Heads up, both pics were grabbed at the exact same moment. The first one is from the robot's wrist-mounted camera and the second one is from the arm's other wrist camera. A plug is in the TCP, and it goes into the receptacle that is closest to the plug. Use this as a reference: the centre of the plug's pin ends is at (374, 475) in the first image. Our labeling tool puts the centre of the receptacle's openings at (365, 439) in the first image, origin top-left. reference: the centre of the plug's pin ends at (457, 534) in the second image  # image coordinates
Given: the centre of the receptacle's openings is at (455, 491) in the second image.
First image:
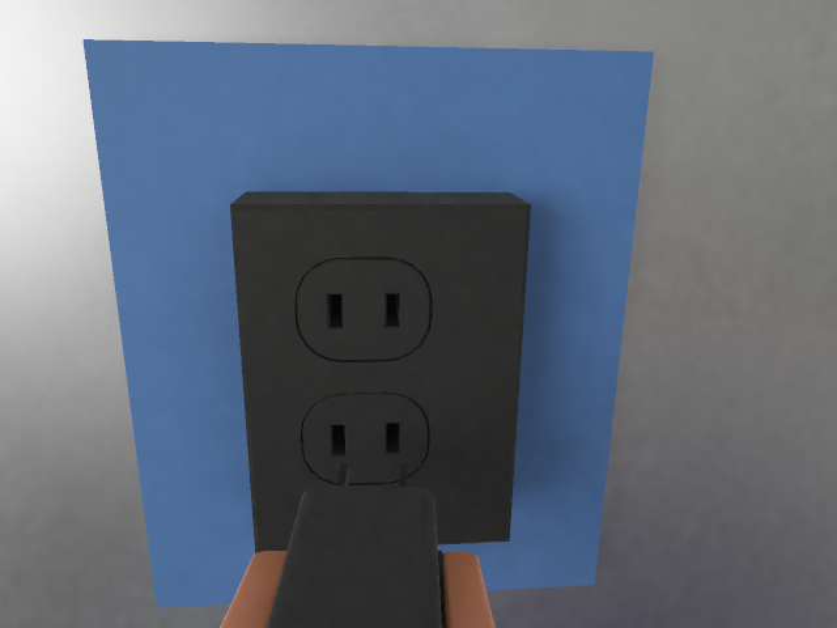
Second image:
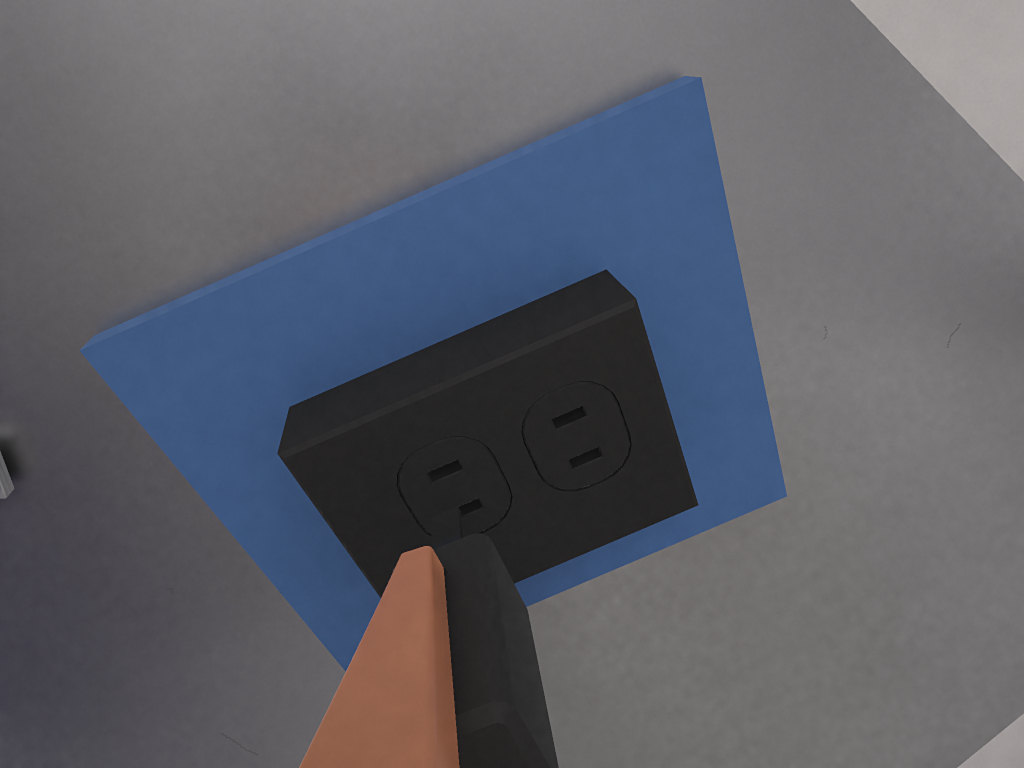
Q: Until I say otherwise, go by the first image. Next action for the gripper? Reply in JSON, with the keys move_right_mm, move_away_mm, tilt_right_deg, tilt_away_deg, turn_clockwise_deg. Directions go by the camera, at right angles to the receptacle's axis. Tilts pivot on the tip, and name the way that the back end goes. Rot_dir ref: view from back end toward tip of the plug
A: {"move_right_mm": -1.6, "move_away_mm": -1.7, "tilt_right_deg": 5, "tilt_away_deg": -2, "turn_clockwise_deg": 0}

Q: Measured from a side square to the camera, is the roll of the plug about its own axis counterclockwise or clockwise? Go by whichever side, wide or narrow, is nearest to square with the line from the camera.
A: counterclockwise
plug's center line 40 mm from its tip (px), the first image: (360, 615)
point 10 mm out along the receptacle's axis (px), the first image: (366, 461)
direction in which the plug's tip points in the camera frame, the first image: [-0.01, -0.33, 0.94]
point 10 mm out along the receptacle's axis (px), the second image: (460, 517)
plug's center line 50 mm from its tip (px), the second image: (471, 736)
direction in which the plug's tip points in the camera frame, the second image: [-0.12, -0.40, 0.91]
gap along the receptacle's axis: 13.0 mm
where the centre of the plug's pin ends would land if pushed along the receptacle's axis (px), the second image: (452, 499)
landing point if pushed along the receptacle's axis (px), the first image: (373, 446)
